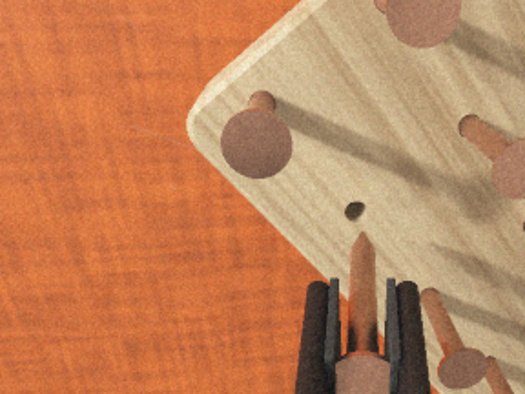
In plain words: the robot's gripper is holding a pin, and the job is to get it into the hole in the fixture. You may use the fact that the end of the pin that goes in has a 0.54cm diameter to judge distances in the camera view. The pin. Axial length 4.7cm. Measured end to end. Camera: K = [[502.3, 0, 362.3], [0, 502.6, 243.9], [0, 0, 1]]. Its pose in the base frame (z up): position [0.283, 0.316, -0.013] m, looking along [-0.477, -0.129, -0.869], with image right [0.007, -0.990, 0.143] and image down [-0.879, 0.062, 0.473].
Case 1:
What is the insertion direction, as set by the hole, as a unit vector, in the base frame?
[0.00, 0.00, -1.00]
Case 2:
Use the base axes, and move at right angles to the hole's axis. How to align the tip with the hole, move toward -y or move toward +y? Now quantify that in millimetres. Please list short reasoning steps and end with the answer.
Move to the right ≈ 0.0 mm, along [0.27, -0.96, 0.00]
Move further from the camera ≈ -0.1 mm, along [-0.96, -0.27, 0.00]
y: 0.0 × -0.96 + -0.1 × -0.27 = 0.0 mm
So: 0.0 mm
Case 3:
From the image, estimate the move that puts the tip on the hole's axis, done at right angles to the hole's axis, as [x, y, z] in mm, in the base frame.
[0.1, 0.0, 0.0]
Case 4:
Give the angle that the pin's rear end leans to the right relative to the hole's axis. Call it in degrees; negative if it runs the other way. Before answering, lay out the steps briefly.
Tip at (362, 232)
30 mm back along its center line: (362, 314)
If it were straight, that would be at (386, 307)
The difference has a component of 24.8 px to the left
At about 5.47 px/mm, that's 24.8 / 5.47 = 4.5 mm
Its rear end leans asin(4.5 / 30) = 9° that way, so its tip points to the right
So: -9
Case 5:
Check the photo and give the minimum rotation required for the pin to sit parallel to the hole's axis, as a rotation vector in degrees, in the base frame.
[8, 3, 0]
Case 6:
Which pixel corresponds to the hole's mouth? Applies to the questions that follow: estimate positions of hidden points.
(356, 211)
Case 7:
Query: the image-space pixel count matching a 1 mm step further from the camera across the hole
3.6
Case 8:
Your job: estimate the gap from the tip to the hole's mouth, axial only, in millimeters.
11.4 mm
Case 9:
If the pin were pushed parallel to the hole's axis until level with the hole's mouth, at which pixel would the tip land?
(356, 212)
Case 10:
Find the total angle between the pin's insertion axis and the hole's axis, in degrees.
9 degrees
